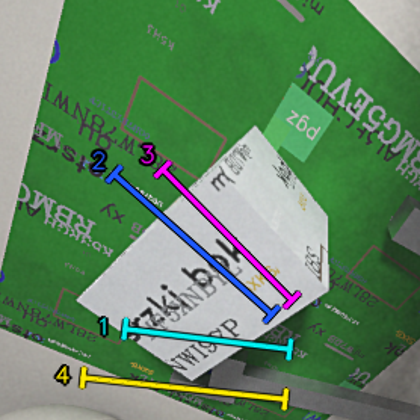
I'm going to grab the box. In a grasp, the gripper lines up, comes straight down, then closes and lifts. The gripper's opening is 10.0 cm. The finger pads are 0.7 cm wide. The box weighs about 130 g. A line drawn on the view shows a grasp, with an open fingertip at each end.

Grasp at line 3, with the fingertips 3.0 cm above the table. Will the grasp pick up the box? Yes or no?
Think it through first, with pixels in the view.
Open fingertips: (162, 169) and (292, 300)
Way in: clear.
The fingers overlap it by 5.8 cm from their tips.
Width at the pads: 6.4 cm
Once gripped, the pads press on it head-on.
Weight: about 130 g
Center of mass: (224, 250), 0.2 cm horizontally from the middle of where it's gripped
The pads can hold that.
Answer: Yes
